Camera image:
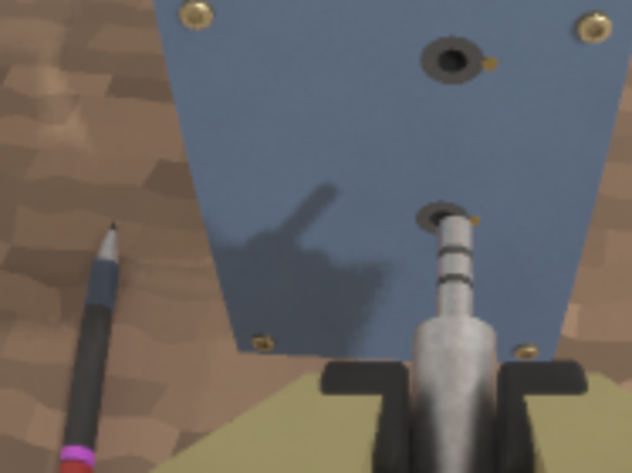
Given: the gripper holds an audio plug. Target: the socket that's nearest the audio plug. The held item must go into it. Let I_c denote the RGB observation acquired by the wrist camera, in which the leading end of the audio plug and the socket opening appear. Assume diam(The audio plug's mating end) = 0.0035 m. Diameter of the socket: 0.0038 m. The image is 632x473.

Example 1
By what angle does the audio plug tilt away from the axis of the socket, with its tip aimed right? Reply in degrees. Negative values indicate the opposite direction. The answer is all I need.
0

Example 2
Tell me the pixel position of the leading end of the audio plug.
(455,222)

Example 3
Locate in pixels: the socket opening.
(452,60)

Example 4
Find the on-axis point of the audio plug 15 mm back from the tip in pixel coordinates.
(454,346)

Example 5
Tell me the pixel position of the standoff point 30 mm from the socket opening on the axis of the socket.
(451,257)

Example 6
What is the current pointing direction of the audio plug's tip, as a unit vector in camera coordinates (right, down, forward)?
[0.01, -0.72, 0.70]

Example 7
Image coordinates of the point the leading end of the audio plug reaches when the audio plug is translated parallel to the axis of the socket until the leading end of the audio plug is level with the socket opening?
(455,59)

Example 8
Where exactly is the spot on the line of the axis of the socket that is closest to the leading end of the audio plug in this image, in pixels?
(451,224)
